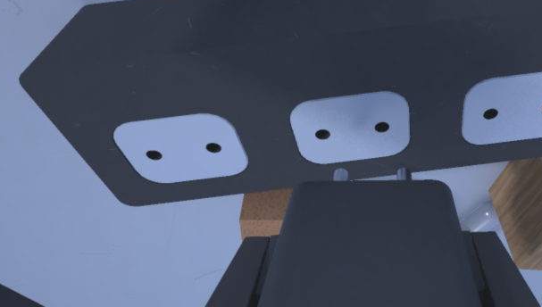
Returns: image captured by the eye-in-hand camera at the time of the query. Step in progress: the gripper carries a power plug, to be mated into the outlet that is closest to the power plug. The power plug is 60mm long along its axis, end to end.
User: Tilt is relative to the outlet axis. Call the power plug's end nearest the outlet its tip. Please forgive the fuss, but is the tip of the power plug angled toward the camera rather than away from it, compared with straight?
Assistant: No

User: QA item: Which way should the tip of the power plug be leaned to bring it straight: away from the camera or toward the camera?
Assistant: The tip should be leaned 16° toward the camera.

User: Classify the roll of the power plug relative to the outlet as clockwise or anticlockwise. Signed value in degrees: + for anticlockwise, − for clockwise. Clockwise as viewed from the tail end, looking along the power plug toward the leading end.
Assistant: -4

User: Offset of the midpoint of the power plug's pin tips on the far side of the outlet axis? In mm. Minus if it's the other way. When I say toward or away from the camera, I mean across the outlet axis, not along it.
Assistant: 5.5

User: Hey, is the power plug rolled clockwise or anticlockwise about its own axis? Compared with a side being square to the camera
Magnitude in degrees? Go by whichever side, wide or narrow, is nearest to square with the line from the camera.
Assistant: 2° anticlockwise
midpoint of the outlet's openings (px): (352, 130)
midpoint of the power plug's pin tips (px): (372, 173)
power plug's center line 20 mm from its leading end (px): (371, 218)
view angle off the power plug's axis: 36°
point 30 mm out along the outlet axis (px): (357, 213)

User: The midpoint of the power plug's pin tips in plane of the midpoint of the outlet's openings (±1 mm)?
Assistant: no
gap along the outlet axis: 13.1 mm
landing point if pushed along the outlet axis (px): (369, 141)
